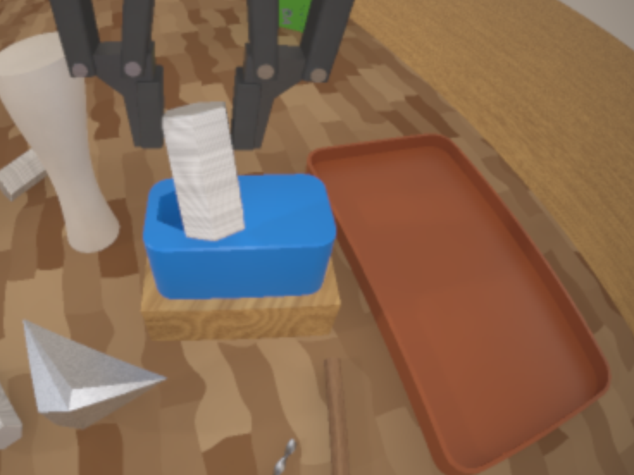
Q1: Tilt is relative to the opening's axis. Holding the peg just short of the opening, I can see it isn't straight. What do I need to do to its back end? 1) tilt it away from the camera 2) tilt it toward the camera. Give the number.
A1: 2
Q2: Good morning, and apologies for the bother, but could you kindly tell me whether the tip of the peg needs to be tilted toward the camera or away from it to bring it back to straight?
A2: Away
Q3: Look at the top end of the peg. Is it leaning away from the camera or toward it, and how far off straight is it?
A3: Away from the camera, 23 degrees
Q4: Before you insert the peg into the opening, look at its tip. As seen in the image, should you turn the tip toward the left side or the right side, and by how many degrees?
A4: The left side, 5 degrees
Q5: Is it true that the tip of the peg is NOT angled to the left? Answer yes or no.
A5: yes
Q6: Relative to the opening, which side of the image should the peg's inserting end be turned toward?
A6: Left
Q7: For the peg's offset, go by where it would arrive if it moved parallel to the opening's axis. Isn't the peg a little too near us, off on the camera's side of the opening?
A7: Yes
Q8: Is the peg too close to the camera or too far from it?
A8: Too close
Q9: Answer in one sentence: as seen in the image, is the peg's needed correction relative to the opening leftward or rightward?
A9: Its needed correction is leftward.
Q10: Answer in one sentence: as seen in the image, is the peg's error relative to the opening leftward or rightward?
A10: Its error is rightward.
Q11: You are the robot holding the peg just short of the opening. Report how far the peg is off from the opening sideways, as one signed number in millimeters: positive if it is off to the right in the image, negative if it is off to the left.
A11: +10.6 mm
